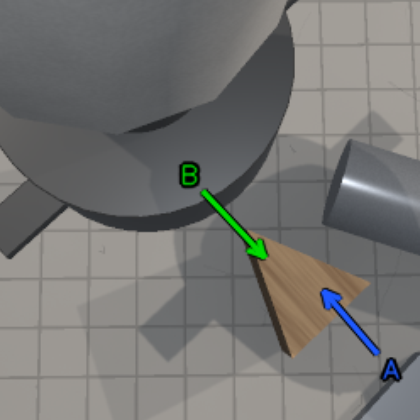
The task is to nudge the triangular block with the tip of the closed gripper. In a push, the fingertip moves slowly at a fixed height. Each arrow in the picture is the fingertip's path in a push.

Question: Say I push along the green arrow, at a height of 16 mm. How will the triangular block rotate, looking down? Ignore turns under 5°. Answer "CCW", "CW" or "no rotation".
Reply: no rotation
